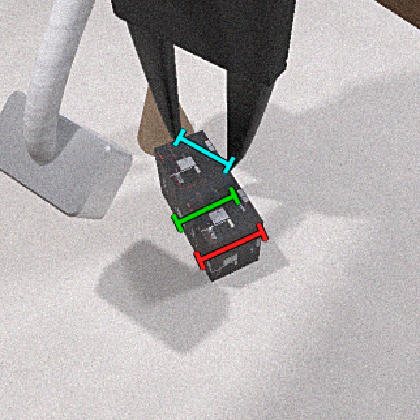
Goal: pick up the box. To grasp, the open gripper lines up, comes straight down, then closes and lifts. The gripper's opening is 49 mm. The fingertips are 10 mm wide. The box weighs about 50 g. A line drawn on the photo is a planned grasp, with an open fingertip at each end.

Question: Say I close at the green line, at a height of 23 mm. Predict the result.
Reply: It's held firmly, and lifts cleanly.
